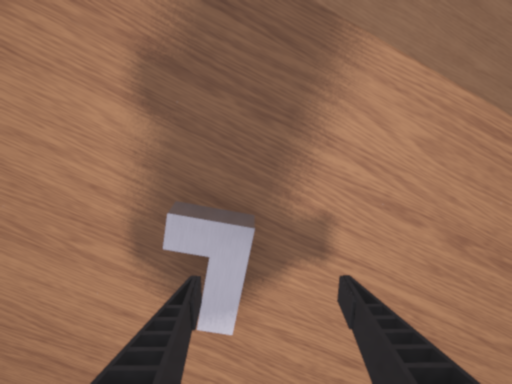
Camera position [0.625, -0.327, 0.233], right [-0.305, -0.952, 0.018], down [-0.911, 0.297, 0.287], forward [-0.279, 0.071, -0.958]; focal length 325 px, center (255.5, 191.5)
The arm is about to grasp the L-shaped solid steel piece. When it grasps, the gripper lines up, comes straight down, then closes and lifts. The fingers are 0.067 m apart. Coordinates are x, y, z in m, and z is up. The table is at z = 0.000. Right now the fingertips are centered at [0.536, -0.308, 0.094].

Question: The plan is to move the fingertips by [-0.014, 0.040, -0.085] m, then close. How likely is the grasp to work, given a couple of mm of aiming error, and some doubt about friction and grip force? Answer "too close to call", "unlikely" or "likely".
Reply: likely
